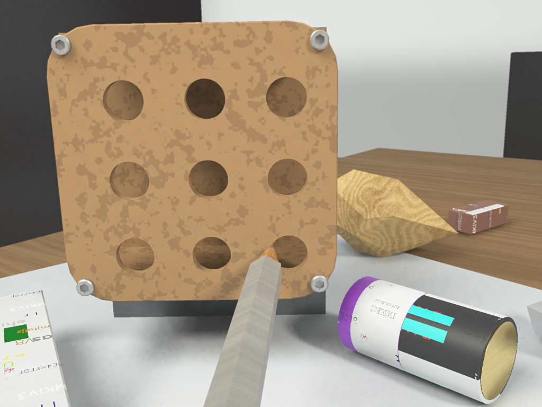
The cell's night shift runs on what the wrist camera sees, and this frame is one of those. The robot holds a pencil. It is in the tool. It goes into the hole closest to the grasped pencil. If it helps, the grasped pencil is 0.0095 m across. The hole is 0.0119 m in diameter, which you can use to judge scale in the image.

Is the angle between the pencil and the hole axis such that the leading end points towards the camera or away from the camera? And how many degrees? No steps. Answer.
0°
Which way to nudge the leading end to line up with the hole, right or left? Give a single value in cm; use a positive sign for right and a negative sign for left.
0.5
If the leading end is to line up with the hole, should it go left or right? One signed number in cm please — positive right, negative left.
0.5
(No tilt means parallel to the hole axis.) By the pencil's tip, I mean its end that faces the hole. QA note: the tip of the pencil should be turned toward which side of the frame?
Left
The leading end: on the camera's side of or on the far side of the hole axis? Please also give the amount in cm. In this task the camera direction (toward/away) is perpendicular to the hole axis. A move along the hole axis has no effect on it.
Camera's side, 0.3 cm
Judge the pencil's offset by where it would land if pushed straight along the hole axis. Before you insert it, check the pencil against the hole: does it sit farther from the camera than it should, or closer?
Closer
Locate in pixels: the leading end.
(272, 246)
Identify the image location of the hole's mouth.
(288, 253)
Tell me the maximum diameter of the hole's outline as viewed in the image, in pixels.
38 px
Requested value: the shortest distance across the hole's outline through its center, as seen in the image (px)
36 px
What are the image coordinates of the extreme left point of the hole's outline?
(269, 254)
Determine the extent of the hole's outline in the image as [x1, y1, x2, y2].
[269, 235, 307, 271]
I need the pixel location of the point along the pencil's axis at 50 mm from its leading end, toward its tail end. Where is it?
(255, 314)
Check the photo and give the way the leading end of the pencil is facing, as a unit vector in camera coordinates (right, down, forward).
[0.08, -0.24, 0.97]
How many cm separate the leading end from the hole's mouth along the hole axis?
0.1 cm
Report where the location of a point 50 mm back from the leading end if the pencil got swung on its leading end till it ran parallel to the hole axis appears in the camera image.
(271, 314)
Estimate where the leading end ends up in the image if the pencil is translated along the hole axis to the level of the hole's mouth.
(272, 244)
